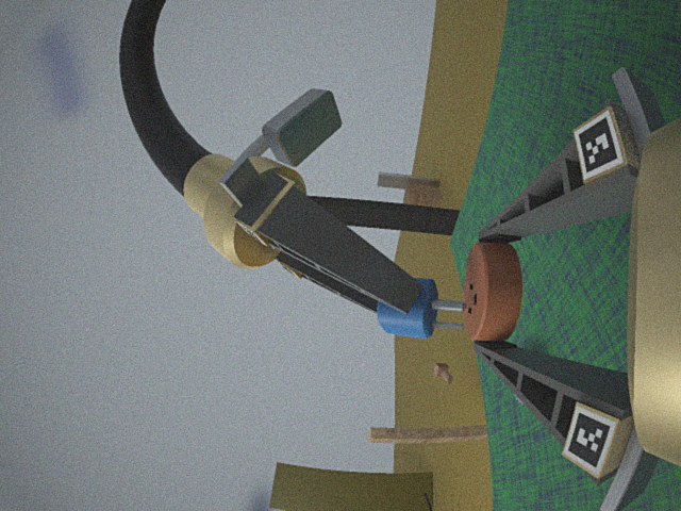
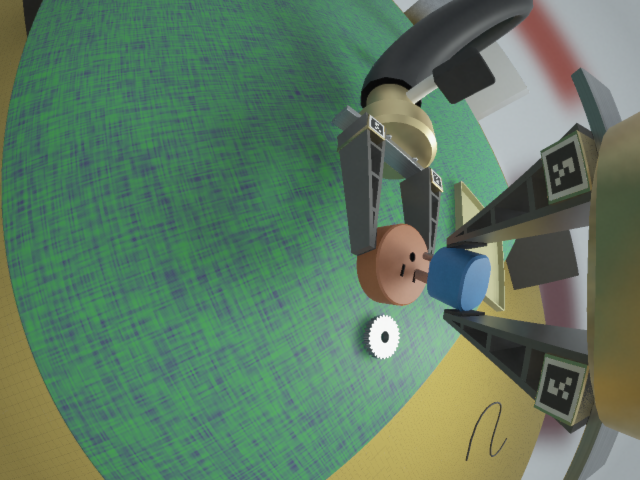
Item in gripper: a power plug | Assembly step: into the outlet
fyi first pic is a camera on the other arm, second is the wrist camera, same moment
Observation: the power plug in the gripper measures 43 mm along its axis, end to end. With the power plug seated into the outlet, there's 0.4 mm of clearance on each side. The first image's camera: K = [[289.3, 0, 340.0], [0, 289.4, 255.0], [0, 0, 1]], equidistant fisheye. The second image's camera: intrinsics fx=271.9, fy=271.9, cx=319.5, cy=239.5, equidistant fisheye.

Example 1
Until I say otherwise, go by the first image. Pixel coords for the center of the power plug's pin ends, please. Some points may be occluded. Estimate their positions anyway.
[464, 311]

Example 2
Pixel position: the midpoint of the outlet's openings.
[472, 299]

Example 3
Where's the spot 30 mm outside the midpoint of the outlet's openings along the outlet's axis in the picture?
[416, 296]

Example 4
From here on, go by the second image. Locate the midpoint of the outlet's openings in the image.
[410, 265]

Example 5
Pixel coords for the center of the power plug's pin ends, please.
[423, 264]

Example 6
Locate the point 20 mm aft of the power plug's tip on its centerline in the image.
[446, 273]

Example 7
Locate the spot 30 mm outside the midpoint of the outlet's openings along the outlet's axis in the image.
[451, 265]

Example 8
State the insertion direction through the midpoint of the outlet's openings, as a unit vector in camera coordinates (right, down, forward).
[-0.53, 0.07, 0.85]

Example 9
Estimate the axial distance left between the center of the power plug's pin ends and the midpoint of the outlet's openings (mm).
4.8

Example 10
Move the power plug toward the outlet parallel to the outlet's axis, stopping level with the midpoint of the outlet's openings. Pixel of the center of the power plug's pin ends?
[417, 264]

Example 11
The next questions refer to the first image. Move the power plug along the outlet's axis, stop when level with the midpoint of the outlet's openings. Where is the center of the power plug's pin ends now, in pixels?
[473, 312]

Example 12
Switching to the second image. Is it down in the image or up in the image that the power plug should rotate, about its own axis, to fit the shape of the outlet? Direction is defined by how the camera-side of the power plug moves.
up

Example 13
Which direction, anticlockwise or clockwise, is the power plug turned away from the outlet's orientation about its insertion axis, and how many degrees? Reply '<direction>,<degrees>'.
anticlockwise,27

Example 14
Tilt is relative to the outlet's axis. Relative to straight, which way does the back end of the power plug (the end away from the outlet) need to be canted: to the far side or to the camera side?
Far side

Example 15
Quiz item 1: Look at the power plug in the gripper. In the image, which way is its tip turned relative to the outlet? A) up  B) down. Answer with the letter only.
A

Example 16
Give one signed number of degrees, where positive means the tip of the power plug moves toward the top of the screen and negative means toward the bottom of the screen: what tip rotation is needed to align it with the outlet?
-15

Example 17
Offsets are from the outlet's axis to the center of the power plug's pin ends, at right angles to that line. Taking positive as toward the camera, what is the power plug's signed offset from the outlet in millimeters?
-7.3 mm

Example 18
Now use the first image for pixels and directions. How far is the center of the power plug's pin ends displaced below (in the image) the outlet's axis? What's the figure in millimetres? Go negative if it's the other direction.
+6.7

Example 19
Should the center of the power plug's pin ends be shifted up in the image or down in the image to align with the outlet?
up

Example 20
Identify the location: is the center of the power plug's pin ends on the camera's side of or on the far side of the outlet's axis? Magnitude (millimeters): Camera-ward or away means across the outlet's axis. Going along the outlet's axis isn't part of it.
2.9 mm to the camera's side

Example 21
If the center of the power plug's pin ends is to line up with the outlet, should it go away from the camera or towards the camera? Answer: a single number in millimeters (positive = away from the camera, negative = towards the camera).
+2.9
